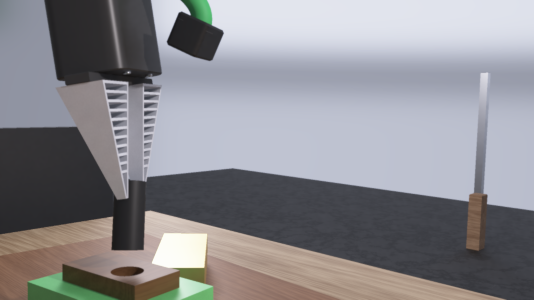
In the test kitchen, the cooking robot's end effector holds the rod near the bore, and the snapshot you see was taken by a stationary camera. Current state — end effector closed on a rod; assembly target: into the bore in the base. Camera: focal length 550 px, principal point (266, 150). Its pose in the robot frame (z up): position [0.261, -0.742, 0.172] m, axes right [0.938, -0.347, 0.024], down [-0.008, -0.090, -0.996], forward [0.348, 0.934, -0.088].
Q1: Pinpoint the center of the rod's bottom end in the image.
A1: (127, 250)
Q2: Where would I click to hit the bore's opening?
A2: (127, 271)
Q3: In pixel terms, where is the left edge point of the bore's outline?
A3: (110, 272)
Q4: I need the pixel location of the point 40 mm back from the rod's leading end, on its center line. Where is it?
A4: (130, 190)
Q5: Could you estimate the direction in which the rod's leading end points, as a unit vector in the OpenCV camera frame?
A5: [0.00, 0.99, -0.16]
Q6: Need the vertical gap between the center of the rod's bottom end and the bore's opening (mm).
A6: 14.4 mm
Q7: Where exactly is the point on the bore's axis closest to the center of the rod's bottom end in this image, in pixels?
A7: (127, 250)
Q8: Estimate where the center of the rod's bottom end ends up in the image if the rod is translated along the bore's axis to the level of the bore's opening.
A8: (127, 271)
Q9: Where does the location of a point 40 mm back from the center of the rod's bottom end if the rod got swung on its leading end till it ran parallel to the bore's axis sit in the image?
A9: (127, 190)
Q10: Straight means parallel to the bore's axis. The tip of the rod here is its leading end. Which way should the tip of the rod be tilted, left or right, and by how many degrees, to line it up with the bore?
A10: Right, 2 degrees
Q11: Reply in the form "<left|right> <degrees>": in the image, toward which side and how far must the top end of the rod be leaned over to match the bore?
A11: left 2
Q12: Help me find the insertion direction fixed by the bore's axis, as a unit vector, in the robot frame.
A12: [0.00, 0.00, -1.00]
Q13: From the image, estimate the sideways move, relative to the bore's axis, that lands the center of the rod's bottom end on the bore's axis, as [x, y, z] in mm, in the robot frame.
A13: [-0.2, 0.1, 0.0]
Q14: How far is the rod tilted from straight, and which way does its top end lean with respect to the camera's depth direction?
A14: 14 degrees, top end away from the camera
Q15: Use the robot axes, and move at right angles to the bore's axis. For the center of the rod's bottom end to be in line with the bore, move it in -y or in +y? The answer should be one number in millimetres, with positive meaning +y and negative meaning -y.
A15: 0.1
